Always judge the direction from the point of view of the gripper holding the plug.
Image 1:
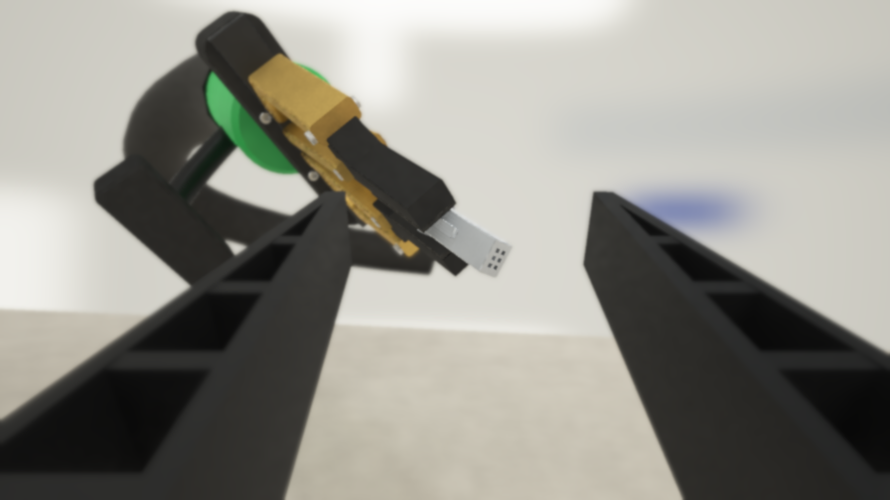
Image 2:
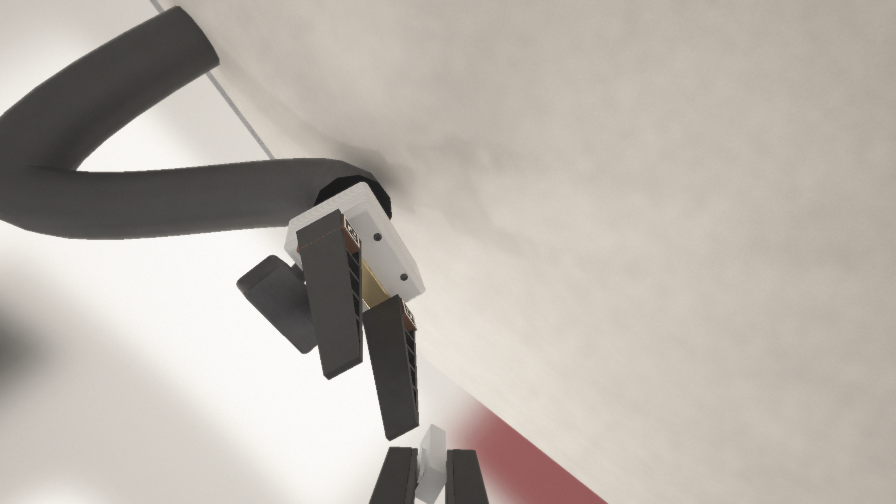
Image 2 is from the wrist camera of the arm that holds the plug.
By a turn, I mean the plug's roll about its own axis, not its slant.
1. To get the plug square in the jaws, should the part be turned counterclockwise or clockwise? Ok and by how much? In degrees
26.8° counterclockwise
